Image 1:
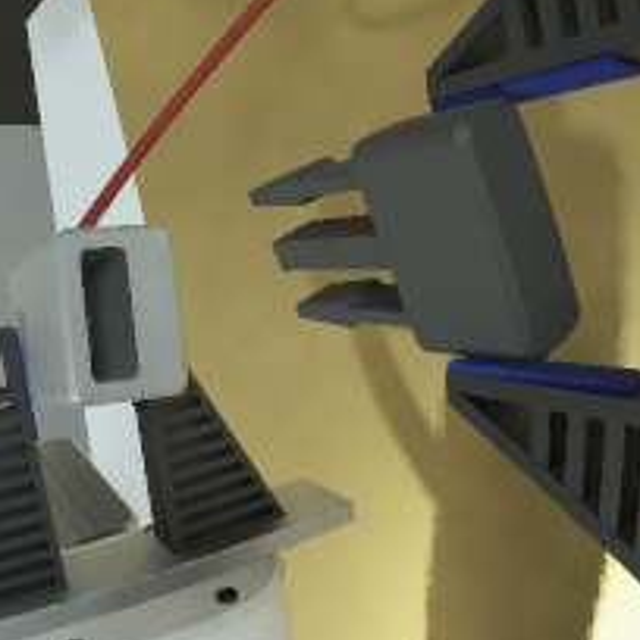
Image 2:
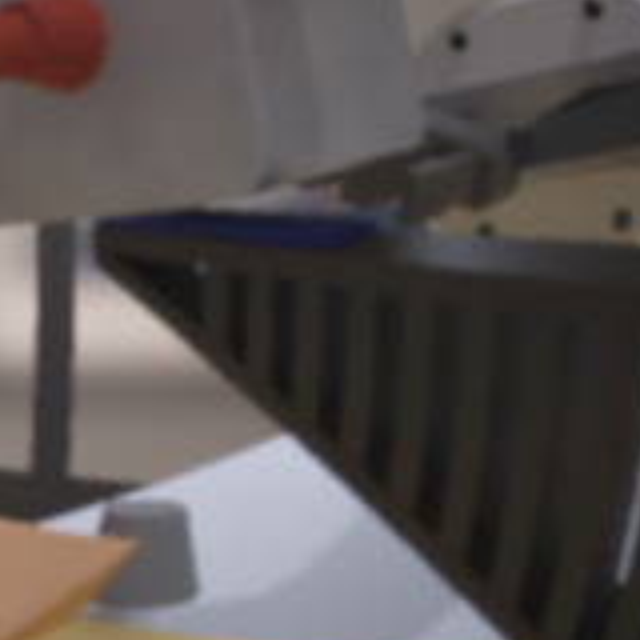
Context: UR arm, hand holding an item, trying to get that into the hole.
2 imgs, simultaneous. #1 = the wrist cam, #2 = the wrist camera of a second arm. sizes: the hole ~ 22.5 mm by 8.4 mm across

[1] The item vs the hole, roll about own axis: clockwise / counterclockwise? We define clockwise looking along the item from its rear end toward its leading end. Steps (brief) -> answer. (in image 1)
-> Across its leading end, its midline runs from (267, 182) to (319, 307)
Matched to the hole, that would run from (289, 176) to (298, 314)
So it's rolled about 22° counterclockwise
=> counterclockwise
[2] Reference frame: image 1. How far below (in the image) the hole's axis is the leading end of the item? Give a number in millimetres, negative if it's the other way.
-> -2.1
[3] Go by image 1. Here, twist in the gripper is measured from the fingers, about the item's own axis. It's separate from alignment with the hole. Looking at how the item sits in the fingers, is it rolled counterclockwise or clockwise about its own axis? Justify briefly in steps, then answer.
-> Across its leading end, its midline runs from (267, 182) to (319, 307)
Square in the fingers, that would run from (289, 176) to (298, 314)
So it's rolled about 22° counterclockwise
=> counterclockwise
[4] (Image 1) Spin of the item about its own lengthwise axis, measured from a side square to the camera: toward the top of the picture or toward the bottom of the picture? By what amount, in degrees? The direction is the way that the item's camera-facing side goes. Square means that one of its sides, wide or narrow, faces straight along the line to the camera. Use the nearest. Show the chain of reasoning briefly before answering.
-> Across its leading end, its midline runs from (267, 182) to (319, 307)
Square to the camera, that would run from (289, 176) to (298, 314)
So it's rolled about 22° toward the bottom of the picture
=> down, 22 degrees
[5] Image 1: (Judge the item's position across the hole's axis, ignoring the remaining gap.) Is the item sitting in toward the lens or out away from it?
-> out
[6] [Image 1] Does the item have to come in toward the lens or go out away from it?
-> in
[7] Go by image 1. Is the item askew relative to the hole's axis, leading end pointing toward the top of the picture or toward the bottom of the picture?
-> up
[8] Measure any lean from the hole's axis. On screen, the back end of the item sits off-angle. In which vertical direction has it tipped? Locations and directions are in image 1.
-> Down
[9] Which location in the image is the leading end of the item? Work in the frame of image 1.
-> (294, 245)
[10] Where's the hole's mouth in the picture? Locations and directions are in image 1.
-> (109, 314)
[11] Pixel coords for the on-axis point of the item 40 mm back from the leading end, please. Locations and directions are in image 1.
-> (515, 231)
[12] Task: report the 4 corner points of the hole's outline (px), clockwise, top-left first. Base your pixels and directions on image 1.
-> (78, 248), (125, 245), (140, 378), (92, 384)
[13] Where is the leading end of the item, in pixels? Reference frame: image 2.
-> (354, 181)
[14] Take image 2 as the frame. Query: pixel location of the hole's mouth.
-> (283, 39)
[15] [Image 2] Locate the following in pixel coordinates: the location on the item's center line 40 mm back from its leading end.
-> (456, 149)
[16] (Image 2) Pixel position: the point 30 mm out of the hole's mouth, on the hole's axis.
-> (369, 39)
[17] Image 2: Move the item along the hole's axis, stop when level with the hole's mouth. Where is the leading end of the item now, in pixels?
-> (266, 211)
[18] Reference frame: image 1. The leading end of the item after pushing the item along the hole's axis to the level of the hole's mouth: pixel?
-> (202, 274)
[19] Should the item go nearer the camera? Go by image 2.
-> Yes
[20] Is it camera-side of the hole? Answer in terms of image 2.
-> No.
